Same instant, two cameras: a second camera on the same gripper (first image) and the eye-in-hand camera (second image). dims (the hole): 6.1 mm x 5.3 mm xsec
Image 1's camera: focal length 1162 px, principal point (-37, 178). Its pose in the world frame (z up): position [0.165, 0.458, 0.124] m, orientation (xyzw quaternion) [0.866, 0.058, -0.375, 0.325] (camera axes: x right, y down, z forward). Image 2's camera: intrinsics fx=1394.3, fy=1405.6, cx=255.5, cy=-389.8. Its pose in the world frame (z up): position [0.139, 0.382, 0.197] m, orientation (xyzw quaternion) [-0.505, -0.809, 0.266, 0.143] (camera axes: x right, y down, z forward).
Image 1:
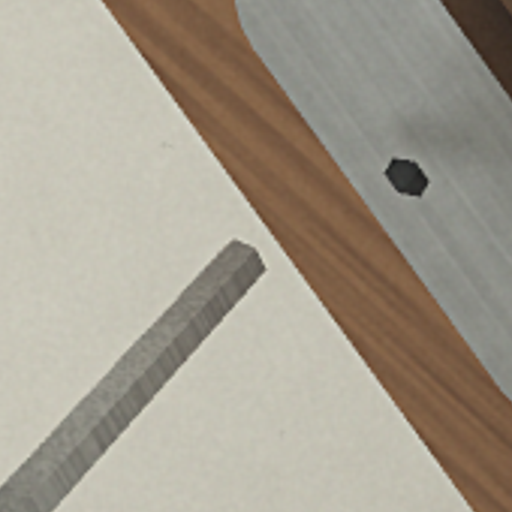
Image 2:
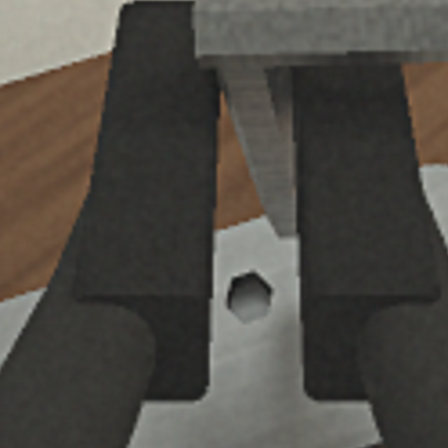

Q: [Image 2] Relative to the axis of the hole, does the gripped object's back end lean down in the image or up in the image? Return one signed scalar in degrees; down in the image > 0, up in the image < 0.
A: 1
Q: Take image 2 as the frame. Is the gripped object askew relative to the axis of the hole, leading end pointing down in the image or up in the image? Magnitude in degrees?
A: up, 1 deg
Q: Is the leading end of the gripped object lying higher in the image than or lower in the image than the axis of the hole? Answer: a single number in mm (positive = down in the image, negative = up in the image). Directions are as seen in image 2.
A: -3.8
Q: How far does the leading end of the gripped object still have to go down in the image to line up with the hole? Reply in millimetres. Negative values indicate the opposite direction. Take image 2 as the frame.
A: 3.8
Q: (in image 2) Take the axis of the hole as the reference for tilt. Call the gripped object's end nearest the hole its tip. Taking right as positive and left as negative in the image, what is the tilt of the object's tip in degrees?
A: 2°
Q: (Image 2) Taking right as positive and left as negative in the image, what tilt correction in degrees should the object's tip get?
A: -2°
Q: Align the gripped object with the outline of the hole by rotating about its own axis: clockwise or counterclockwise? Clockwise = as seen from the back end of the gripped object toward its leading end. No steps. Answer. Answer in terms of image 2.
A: counterclockwise
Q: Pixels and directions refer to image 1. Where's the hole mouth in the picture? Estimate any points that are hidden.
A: (406, 177)
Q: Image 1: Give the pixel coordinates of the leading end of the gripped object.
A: (245, 257)
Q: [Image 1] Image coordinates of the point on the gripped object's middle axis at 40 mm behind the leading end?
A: (24, 500)
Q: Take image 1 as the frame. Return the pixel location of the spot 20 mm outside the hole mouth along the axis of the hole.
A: (321, 267)
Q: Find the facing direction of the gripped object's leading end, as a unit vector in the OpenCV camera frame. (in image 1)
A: [0.66, -0.55, 0.51]
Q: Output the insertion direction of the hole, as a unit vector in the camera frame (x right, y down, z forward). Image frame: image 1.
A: [0.69, -0.52, 0.51]
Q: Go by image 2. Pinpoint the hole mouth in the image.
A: (249, 297)
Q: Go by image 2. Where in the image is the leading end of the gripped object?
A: (291, 213)
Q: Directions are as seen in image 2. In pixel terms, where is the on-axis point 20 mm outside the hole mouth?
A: (241, 264)
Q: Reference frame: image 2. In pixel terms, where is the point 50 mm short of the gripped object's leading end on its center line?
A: (255, 78)
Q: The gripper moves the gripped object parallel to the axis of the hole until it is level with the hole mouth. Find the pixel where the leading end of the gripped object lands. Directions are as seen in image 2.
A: (295, 262)
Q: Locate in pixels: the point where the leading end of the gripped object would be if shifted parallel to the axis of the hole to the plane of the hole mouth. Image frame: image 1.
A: (364, 140)
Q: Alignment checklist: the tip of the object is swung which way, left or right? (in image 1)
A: left
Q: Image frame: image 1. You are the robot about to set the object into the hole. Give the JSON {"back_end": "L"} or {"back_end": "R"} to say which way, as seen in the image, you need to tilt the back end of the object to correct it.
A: {"back_end": "L"}
